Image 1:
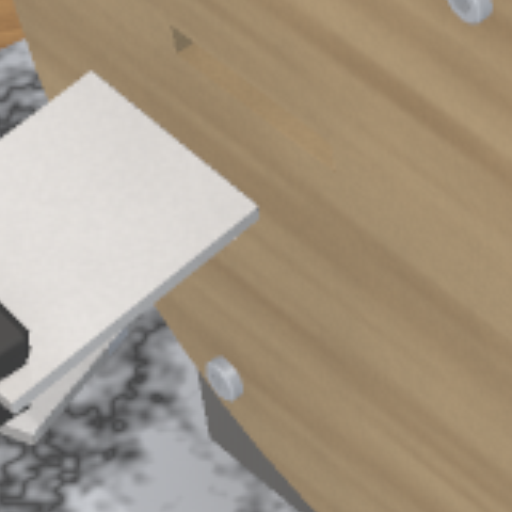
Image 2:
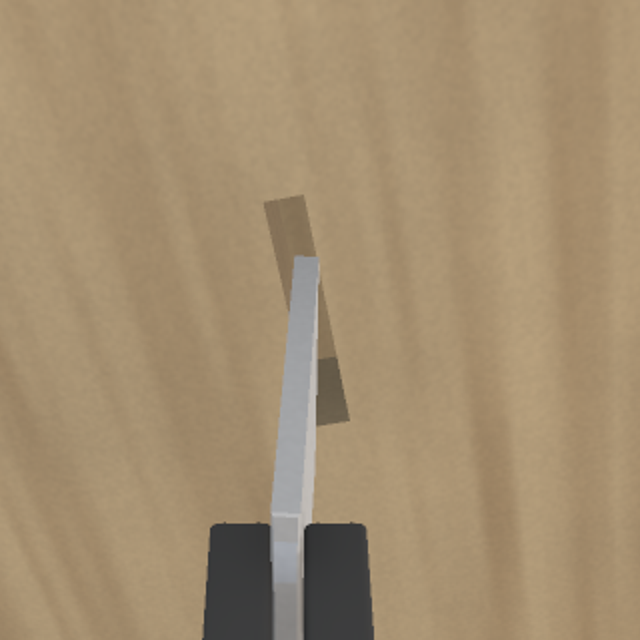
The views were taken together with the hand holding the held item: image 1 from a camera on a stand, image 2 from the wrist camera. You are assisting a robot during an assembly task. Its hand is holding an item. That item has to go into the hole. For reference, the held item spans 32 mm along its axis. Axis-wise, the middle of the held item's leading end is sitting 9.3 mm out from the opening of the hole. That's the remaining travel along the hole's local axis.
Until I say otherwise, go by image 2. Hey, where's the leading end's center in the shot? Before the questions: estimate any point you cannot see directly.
(305, 366)
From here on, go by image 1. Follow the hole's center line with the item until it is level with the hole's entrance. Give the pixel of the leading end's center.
(249, 97)
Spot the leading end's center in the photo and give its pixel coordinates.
(175, 143)
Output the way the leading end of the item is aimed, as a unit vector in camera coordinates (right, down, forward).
[0.66, -0.56, 0.49]
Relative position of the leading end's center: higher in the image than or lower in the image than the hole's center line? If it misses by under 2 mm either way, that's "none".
none
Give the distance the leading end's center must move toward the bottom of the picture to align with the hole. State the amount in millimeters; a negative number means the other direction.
0.2
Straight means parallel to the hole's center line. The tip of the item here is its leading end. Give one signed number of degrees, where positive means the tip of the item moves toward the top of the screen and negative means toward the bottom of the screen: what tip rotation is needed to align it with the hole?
-6
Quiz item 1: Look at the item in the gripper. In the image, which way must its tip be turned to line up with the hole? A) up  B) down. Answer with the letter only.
B
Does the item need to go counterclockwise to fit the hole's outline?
Yes
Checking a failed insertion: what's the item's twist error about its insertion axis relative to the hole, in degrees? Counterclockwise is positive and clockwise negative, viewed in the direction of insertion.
-11°
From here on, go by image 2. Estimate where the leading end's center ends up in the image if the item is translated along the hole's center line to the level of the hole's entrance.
(304, 314)
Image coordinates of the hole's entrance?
(309, 319)
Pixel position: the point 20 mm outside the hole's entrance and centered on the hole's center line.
(312, 439)
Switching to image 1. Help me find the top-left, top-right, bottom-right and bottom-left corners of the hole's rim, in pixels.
(171, 25), (331, 144), (335, 172), (176, 53)
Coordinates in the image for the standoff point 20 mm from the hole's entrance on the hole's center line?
(91, 196)
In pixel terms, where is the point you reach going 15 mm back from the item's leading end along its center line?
(62, 231)
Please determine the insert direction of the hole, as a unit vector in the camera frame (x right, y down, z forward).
[0.72, -0.48, 0.51]
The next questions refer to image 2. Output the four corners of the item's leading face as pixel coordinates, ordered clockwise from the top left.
(294, 254), (319, 255), (315, 463), (294, 462)
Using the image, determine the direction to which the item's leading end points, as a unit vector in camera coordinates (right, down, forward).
[0.06, -0.75, 0.66]
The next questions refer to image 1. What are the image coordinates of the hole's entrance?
(252, 97)
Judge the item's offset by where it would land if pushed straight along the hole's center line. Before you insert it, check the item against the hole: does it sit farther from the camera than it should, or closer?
Farther
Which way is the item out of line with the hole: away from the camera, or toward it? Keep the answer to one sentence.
It is out of line away from the camera.
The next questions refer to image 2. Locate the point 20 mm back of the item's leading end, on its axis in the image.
(294, 517)
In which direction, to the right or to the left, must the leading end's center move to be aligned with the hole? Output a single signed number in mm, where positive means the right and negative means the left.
0.4
